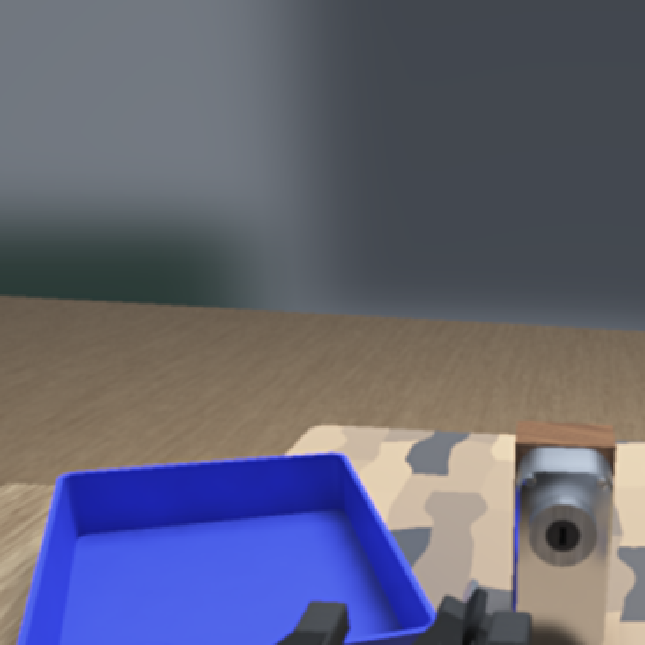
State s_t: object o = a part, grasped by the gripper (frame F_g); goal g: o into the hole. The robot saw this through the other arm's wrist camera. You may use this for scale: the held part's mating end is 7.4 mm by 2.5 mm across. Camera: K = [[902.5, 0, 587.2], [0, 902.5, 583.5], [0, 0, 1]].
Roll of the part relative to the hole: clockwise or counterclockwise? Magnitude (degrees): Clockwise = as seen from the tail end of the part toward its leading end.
clockwise, 27°

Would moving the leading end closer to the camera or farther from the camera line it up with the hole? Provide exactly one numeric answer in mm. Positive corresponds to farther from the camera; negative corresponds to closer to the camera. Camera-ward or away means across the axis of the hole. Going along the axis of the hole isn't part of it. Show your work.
Leading end at [471, 583], hole at [562, 535]
Gap along the axis ≈ 19.7 mm
Pushed straight in, it lands at [476, 560]
Its miss has a component of 32.7 px farther from the camera
Scale that way ≈ 2.38 px/mm
Offset = 32.7 / 2.38 = 13.7 mm
Final answer: -13.7

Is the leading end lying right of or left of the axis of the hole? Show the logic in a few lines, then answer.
Leading end at [471, 583], hole at [562, 535]
Gap along the axis ≈ 19.7 mm
Pushed straight in, it lands at [476, 560]
Its miss has a component of 84.4 px left
Scale that way ≈ 2.62 px/mm
Offset = 84.4 / 2.62 = 32.2 mm
Final answer: left

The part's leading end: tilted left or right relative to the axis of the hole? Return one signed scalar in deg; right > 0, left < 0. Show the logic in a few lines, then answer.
Leading end at [471, 583]
30 mm back along its center line: [464, 623]
If it were straight, that would be at [464, 623]
The difference has a component of 0.0 px right
At about 3.0 px/mm, that's 0.0 / 3.0 = 0.0 mm
Its tail end leans asin(0.0 / 30) = 0° that way
Final answer: 0

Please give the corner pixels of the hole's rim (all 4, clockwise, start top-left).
[559, 526], [567, 526], [566, 545], [558, 545]

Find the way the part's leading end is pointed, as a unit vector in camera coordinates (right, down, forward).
[-0.03, -0.45, 0.89]

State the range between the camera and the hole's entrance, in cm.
34.4 cm

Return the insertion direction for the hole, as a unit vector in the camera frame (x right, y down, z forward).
[-0.03, -0.45, 0.89]
